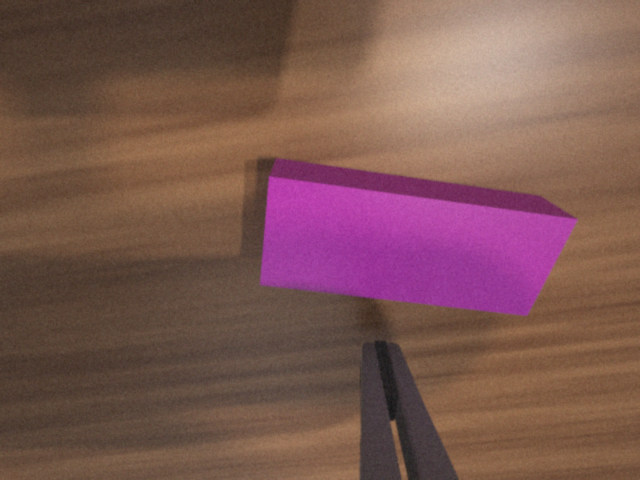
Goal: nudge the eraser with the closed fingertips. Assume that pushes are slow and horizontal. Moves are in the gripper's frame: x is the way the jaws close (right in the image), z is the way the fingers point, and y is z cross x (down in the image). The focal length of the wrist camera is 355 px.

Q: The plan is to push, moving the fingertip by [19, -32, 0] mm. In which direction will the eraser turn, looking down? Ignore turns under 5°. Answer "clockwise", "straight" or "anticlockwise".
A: anticlockwise

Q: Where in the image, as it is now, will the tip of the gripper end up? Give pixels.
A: [488, 233]
